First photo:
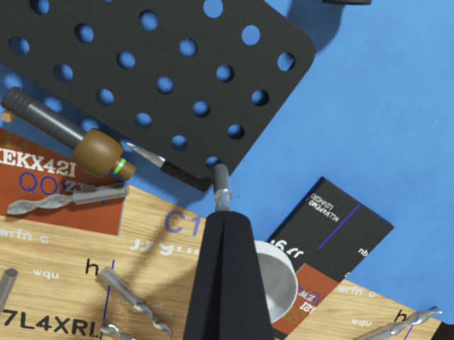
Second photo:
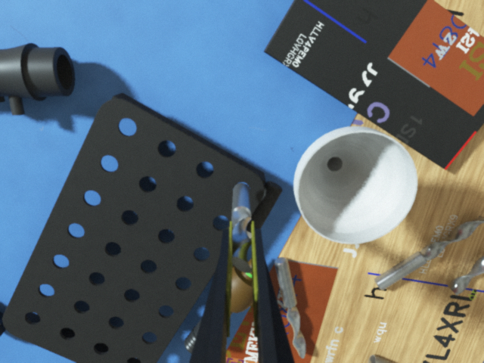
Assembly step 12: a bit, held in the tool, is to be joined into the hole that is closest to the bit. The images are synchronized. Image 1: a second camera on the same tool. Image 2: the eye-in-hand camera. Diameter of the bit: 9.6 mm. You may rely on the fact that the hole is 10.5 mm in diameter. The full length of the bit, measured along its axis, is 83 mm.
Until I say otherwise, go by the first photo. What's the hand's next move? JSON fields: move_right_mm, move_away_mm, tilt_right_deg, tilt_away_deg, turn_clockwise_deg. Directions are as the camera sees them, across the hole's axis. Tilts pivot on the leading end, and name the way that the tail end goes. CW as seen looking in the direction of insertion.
{"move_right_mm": -3.6, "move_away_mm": -0.5, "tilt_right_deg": 0, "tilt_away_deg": 0, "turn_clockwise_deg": 0}

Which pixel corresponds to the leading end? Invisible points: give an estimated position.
(219, 170)

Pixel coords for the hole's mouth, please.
(213, 164)

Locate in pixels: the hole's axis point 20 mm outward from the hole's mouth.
(214, 177)

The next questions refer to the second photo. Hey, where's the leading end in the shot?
(241, 190)

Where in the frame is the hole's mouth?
(241, 190)

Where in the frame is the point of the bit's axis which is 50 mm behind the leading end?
(241, 227)

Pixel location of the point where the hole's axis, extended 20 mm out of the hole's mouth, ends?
(241, 202)

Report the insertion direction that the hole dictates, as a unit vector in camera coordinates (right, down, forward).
[0.00, -0.32, 0.95]

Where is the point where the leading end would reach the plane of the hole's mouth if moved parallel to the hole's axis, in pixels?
(241, 184)

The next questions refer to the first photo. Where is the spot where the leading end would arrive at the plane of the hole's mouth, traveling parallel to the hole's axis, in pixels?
(219, 164)
